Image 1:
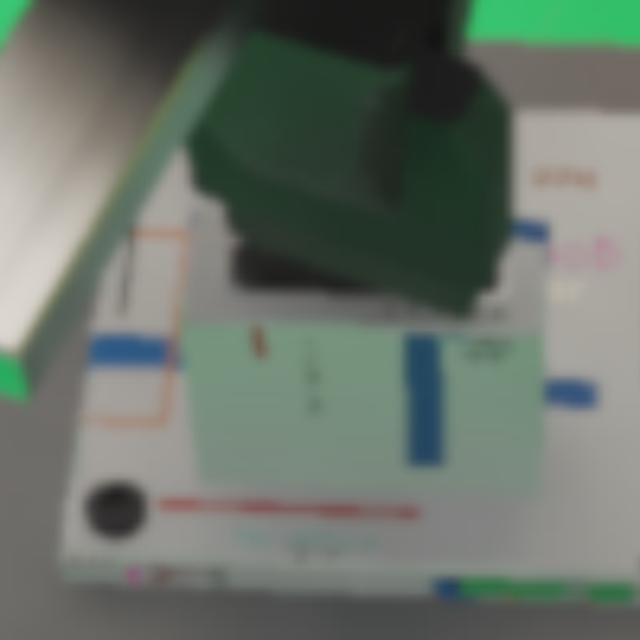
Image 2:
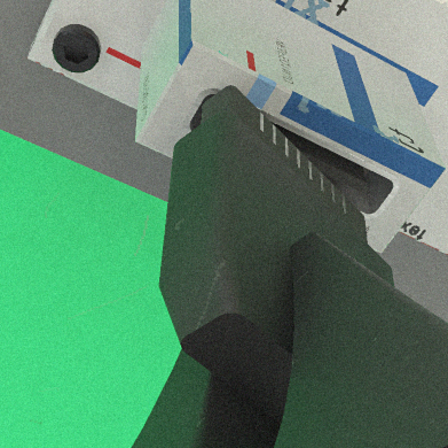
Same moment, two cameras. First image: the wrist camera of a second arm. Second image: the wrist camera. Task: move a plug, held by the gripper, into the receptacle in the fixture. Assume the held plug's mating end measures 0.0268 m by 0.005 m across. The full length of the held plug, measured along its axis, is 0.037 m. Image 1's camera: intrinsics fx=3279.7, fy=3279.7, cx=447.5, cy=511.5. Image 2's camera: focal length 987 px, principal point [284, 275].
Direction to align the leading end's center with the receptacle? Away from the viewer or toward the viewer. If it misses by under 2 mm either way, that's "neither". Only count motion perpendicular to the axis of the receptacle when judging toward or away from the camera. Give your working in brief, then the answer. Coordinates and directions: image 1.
Image 1: leading end at [355, 259], receptacle at [365, 268]
Image 2: leading end at [287, 164], receptacle at [294, 156]
Let g be the gap along the axis, d the offset away from image 1's camera, and s the offset to the right in image 1
s ≈ -1.0 mm
In image 1 it looks 1.0 mm out along the axis: 0.62 g + 0.79 d = 1.0
In image 2 it looks 0.7 mm out along the axis: 0.51 g - 0.72 d + 0.48 s = 0.7
Solving: g = 1.9 mm, d = -0.3 mm
Answer: neither
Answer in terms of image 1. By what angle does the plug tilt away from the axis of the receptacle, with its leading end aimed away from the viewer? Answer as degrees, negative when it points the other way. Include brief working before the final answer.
If it were straight, the plug would be seen about 38° from end-on
It's seen about 30° from end-on
Its tail end leans 38 - 30 = 8° toward the viewer, so its leading end points away from the viewer
Answer: 8
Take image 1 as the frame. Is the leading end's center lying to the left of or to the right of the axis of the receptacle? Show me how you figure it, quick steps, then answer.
Leading end at [355, 259], receptacle at [365, 268]
Gap along the axis ≈ 2.0 mm
Pushed straight in, it lands at [355, 271]
Its miss has a component of 10.0 px to the left
Scale that way ≈ 9.91 px/mm
Offset = 10.0 / 9.91 = 1.0 mm
Answer: Left
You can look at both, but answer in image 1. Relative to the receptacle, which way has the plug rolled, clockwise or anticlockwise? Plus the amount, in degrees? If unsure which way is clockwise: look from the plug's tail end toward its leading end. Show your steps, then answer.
Across its leading end, its midline runs from [234, 215] to [477, 303]
Matched to the receptacle, that would run from [222, 254] to [488, 264]
So it's rolled about 20° clockwise
Answer: 20° clockwise
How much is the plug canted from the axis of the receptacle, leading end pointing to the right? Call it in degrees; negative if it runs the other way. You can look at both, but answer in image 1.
1
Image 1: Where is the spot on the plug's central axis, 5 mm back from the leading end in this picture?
[353, 233]
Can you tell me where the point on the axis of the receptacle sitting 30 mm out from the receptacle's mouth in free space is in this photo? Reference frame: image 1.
[356, 69]
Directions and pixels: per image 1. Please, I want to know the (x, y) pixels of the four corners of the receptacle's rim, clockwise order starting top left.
[232, 240], [503, 251], [500, 296], [227, 286]
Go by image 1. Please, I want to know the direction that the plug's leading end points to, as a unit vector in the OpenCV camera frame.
[0.01, 0.44, 0.90]
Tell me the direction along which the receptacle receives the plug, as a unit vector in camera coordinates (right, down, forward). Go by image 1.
[0.01, 0.56, 0.83]
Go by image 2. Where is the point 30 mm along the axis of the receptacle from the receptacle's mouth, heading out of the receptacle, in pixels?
[321, 305]
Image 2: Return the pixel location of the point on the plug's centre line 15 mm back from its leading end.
[290, 245]
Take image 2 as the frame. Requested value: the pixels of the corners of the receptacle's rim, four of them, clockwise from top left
[208, 90], [397, 183], [372, 216], [185, 129]
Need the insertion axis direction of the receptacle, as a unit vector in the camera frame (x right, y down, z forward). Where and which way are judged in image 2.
[-0.08, -0.60, 0.80]
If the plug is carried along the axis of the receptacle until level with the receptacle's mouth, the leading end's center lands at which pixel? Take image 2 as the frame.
[286, 156]
